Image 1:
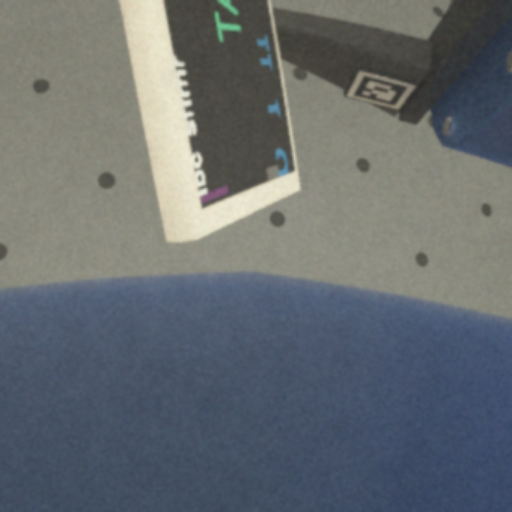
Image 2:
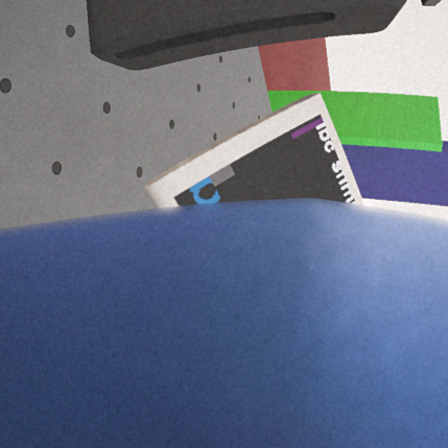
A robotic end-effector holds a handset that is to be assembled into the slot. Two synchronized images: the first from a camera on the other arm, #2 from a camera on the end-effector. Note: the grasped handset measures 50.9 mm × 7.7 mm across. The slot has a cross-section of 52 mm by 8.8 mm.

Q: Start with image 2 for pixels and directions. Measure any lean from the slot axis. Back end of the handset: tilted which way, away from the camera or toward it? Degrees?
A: Away from the camera, 10°
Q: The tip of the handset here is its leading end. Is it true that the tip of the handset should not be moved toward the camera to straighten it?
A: Yes
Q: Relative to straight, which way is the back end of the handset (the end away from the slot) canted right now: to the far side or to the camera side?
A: Far side
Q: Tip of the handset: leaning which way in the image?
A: Left
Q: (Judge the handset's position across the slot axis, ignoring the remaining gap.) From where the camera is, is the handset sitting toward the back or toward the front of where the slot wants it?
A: back
